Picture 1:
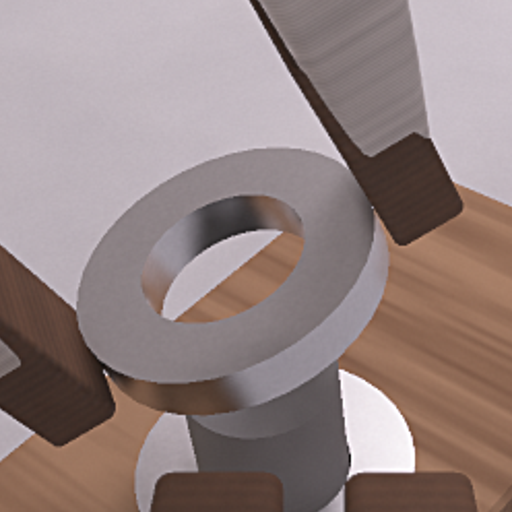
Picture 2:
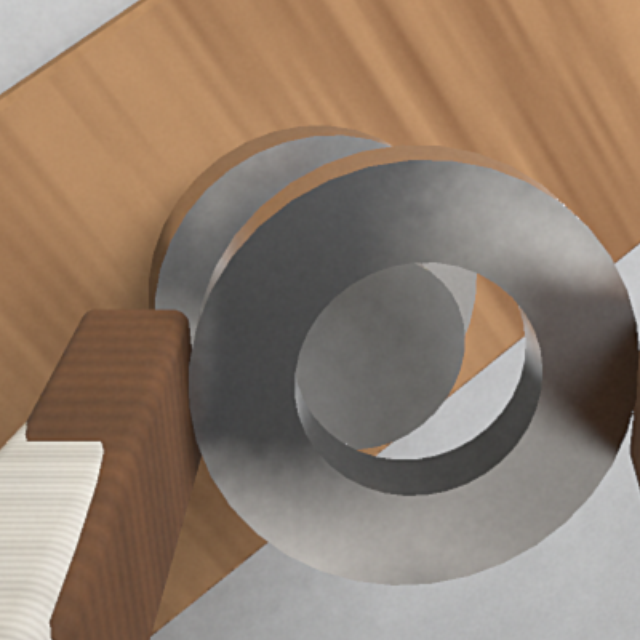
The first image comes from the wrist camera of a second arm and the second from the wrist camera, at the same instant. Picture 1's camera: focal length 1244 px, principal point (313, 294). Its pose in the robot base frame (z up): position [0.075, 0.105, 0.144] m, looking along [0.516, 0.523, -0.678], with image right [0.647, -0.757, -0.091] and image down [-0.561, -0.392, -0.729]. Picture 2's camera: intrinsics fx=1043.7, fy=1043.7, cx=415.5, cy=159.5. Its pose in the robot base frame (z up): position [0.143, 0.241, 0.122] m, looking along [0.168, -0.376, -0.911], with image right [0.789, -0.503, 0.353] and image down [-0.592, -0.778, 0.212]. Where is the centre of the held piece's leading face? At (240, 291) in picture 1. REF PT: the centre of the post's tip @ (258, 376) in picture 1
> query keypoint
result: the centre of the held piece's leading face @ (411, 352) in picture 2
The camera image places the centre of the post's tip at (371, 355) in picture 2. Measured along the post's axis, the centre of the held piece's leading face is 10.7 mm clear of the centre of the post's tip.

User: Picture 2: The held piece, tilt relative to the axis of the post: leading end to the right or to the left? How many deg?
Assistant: right, 13.4°
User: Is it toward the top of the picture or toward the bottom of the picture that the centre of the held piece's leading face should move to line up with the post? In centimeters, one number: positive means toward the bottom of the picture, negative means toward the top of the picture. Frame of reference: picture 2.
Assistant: 0.46
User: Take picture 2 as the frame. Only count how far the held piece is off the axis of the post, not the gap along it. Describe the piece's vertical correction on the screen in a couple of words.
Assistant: Move it down
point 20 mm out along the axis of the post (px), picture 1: (238, 258)
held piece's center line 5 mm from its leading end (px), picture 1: (226, 264)
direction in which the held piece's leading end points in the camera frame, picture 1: [0.31, 0.66, 0.69]
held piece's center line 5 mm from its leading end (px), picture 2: (418, 375)
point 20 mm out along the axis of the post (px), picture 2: (447, 447)
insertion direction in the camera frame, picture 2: [-0.35, -0.21, 0.91]
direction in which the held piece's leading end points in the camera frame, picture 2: [-0.13, -0.21, 0.97]
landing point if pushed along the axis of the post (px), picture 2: (373, 311)
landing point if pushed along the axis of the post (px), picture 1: (251, 351)
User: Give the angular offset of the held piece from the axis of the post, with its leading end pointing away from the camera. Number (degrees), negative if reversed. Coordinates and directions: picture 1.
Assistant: 1.0
